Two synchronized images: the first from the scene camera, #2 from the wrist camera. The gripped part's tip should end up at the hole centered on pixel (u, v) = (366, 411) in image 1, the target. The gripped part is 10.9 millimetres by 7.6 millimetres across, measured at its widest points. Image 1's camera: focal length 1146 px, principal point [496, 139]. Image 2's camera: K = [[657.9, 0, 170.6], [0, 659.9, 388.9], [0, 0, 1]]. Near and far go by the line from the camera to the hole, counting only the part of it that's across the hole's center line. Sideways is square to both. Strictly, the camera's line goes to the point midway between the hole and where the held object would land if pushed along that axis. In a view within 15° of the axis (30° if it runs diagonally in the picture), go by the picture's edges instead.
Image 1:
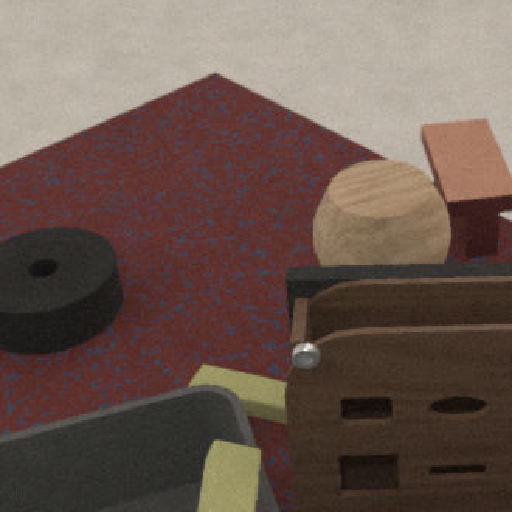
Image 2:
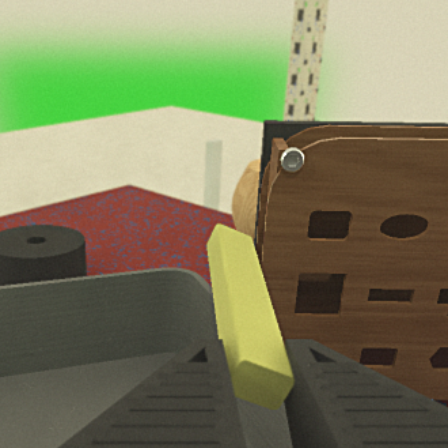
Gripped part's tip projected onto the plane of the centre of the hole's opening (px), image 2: [227, 229]
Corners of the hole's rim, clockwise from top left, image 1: [339, 398], [391, 396], [392, 424], [340, 425]

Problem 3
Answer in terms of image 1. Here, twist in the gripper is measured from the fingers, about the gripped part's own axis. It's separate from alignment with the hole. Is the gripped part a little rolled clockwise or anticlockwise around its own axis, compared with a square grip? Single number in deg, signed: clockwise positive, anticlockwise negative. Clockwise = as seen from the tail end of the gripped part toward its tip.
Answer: 23
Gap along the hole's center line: 0.0107 m

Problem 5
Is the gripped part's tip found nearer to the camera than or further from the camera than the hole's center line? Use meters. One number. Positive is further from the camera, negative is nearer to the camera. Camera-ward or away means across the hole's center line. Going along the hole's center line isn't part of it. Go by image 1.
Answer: 0.0053

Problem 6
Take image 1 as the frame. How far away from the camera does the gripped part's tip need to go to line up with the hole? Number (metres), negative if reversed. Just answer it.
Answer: -0.0053
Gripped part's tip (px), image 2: [229, 242]
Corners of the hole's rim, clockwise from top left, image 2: [310, 210], [353, 211], [348, 241], [306, 240]
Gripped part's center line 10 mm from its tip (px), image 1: [228, 491]

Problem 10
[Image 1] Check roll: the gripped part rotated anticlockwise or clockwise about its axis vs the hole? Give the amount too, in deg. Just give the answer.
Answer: Clockwise, 22°

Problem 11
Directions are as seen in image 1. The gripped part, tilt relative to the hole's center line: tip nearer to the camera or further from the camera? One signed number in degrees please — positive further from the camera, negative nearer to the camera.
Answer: 0
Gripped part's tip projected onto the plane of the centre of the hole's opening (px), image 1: [239, 420]
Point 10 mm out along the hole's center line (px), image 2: [336, 237]

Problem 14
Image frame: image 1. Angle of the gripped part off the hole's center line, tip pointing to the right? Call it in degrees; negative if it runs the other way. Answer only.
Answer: -1

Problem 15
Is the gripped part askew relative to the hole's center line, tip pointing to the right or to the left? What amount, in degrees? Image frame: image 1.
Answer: Left, 1°
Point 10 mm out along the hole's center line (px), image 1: [365, 444]
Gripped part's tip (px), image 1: [233, 456]
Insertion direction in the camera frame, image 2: [0.02, -0.53, 0.85]
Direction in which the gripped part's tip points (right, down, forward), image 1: [-0.09, -0.53, 0.84]
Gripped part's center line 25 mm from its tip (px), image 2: [237, 279]
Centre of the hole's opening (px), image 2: [329, 226]

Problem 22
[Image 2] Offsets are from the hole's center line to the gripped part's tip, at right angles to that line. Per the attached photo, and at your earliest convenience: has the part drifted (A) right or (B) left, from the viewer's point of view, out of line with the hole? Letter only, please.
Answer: B
